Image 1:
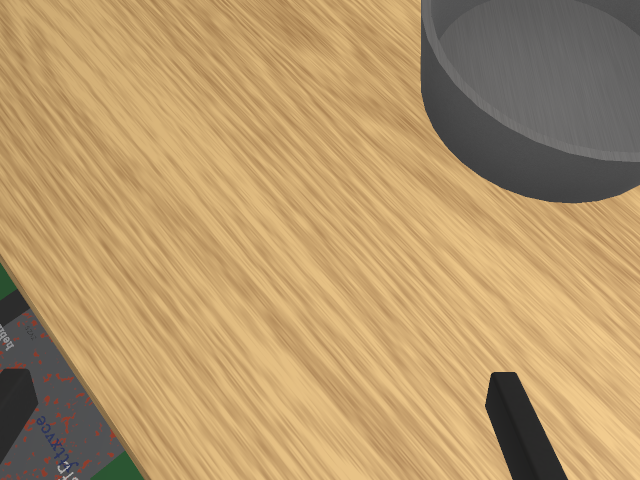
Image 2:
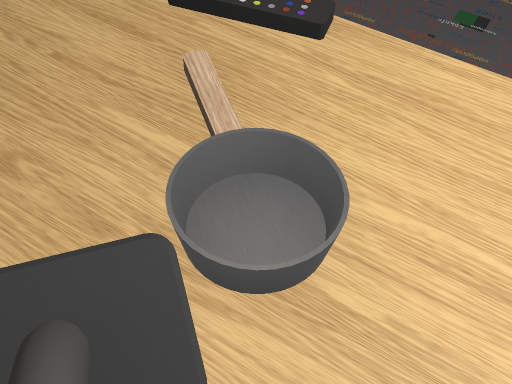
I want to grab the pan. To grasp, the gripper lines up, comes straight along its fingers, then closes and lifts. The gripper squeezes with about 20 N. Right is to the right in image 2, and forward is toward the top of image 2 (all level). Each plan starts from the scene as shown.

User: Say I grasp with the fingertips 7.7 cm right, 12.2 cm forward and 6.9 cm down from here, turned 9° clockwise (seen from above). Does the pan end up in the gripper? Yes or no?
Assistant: No

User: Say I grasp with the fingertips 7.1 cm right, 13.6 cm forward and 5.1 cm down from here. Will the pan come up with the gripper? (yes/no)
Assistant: no

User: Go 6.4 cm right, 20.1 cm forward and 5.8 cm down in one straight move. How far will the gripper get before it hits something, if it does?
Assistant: About 17.1 cm

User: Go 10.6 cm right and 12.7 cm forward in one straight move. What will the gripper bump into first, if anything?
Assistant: Nothing
